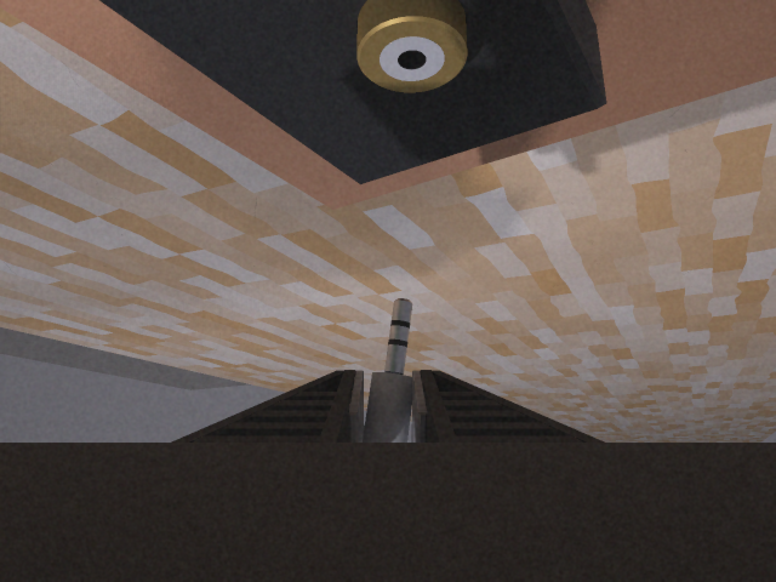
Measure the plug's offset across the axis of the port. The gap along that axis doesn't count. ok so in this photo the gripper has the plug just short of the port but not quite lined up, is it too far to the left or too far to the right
too far to the left
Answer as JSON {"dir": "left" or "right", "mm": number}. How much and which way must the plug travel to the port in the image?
{"dir": "right", "mm": 2}
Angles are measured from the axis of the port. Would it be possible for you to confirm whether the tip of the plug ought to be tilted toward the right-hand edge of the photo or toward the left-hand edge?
It ought to be tilted toward the left-hand edge.
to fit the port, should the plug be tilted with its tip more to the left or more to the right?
left
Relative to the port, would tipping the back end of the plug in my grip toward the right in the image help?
Yes
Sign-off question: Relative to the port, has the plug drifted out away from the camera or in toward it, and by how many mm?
Out away from the camera, 37 mm
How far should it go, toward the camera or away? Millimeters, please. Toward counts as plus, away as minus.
+37 mm
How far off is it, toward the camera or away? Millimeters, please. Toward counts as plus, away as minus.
-37 mm
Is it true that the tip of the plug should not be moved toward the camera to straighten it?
Yes
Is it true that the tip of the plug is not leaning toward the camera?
No
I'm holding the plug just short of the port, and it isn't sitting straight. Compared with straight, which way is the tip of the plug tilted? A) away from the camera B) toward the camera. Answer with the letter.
B
